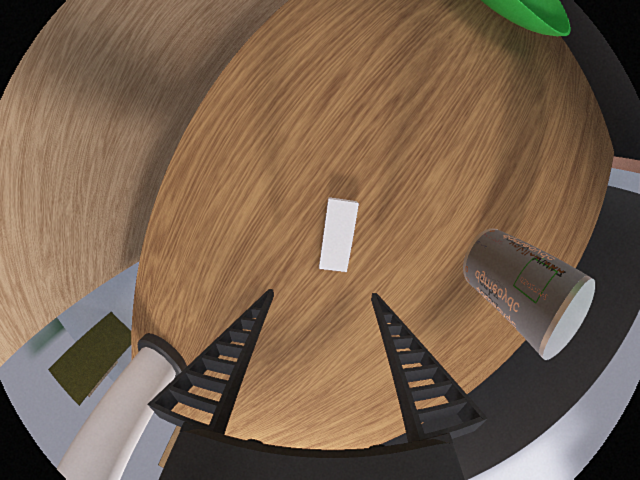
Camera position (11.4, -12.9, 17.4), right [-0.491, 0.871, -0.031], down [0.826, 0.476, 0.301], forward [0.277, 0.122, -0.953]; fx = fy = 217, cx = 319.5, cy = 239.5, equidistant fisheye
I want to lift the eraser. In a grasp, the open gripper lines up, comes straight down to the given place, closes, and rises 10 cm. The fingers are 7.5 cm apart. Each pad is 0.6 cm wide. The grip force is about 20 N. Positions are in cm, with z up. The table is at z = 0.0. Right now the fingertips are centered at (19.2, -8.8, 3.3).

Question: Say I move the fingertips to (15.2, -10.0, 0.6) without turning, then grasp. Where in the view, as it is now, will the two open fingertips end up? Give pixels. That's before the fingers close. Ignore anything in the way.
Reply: (288, 232) and (380, 235)

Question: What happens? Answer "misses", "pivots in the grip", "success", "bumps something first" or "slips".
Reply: success

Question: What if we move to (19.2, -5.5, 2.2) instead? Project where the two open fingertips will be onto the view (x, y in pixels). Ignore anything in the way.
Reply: (311, 303) and (398, 303)

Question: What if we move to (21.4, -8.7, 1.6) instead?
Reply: (269, 300) and (354, 304)

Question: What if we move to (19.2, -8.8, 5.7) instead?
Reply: (266, 311) and (377, 315)

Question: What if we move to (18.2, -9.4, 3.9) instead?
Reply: (269, 282) and (374, 286)
